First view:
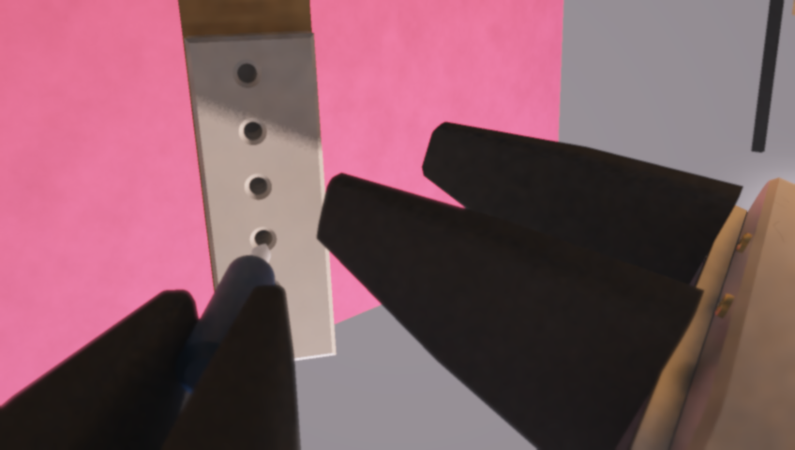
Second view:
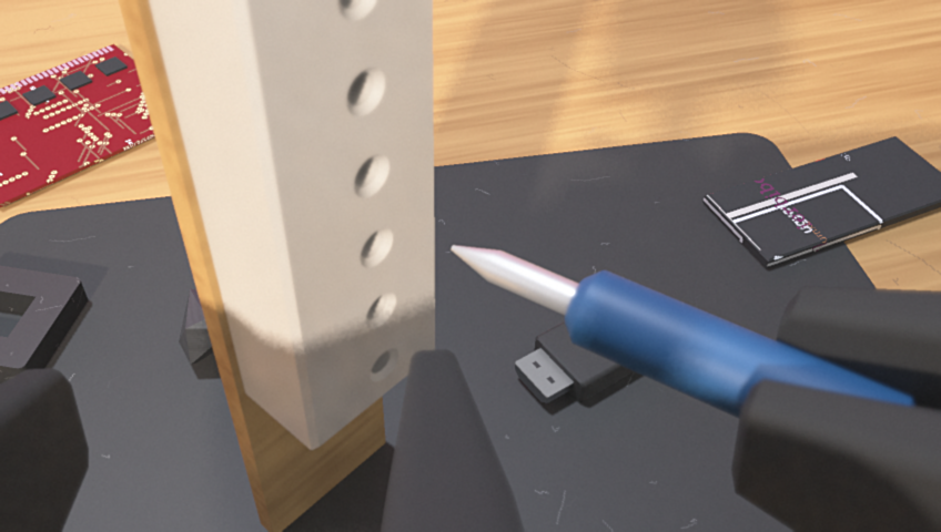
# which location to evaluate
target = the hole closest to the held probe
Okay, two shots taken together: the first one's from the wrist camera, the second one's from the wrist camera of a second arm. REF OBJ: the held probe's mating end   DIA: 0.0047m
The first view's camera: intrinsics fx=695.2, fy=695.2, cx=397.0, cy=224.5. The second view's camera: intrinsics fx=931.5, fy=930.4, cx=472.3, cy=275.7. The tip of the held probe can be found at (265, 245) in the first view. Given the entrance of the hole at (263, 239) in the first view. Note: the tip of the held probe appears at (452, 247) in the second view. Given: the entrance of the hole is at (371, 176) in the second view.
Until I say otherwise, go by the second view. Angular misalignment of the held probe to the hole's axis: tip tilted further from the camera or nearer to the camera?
nearer
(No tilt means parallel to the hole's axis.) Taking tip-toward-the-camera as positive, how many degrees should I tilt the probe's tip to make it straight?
-7 degrees
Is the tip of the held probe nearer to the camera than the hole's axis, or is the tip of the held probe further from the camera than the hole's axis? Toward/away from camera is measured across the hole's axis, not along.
further
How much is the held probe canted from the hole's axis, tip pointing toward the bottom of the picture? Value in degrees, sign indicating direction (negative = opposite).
+9
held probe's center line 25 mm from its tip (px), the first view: (248, 282)
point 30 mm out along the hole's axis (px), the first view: (269, 278)
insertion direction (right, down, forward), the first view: [-0.23, -0.29, 0.93]
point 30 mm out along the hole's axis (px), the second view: (524, 273)
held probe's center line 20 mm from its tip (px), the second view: (575, 301)
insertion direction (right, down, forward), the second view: [-0.74, -0.49, 0.46]
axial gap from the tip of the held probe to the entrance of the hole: 0.0166 m
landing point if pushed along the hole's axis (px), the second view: (373, 196)
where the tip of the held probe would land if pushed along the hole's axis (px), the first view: (262, 225)
